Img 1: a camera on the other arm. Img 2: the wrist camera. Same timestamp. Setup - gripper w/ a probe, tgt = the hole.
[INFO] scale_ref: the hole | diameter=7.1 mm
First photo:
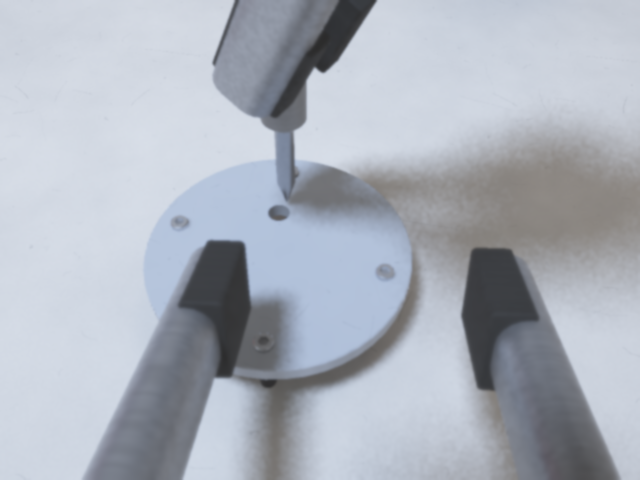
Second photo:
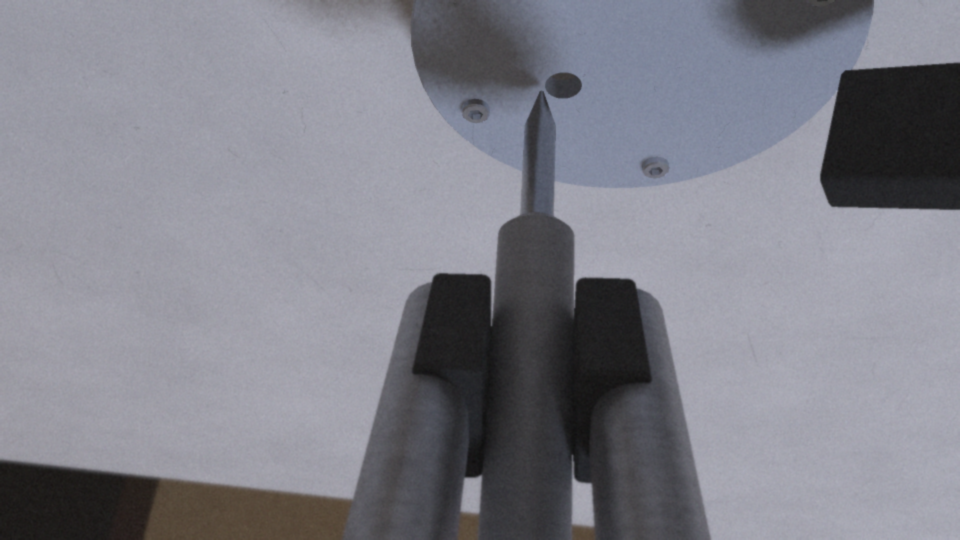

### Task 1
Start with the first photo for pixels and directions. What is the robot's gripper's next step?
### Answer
Move the probe 0.003 m to the left and 0.003 m toward the viewer. Then push it straight in.
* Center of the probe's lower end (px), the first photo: (286, 200)
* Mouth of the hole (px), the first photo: (278, 212)
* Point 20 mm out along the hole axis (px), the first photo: (275, 167)
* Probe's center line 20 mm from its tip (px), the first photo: (285, 153)
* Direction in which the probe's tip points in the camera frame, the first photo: [-0.02, 0.64, 0.77]
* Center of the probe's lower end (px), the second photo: (541, 92)
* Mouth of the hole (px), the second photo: (563, 85)
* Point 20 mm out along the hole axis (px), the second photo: (562, 167)
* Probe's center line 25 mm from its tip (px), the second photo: (537, 197)
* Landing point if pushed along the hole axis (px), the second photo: (541, 84)
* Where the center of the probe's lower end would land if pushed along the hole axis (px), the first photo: (287, 205)
